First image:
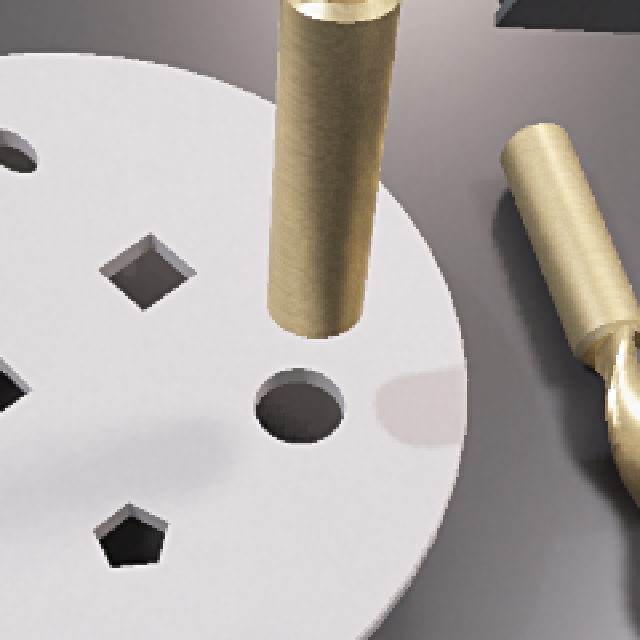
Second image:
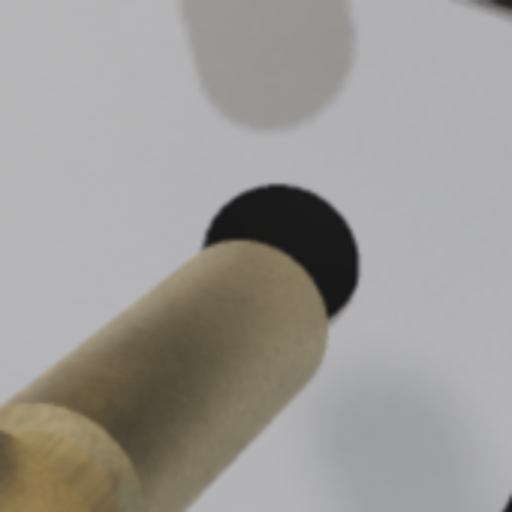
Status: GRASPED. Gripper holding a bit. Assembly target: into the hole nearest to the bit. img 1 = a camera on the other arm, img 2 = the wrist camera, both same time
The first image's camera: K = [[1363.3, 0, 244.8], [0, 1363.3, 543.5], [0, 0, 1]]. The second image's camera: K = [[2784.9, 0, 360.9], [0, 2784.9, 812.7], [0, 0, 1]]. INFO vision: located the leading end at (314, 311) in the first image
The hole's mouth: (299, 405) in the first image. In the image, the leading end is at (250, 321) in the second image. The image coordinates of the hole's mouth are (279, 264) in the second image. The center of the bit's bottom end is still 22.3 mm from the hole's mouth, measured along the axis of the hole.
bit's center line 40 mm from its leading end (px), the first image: (337, 39)
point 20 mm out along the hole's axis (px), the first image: (306, 322)
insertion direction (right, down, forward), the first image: [-0.01, 0.47, 0.88]
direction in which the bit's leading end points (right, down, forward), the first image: [-0.02, 0.61, 0.79]
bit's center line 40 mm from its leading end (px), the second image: (77, 476)
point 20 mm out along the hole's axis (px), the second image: (253, 326)
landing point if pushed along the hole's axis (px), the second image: (279, 253)
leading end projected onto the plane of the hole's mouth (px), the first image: (306, 406)
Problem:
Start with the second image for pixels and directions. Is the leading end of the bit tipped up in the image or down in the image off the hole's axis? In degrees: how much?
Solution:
0°
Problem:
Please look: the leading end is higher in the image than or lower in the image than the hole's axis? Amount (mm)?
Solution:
higher, 1.0 mm
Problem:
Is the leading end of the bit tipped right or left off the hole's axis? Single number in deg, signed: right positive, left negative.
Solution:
+9
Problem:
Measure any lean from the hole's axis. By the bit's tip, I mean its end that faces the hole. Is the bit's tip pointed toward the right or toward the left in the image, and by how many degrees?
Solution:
Toward the right, 9°
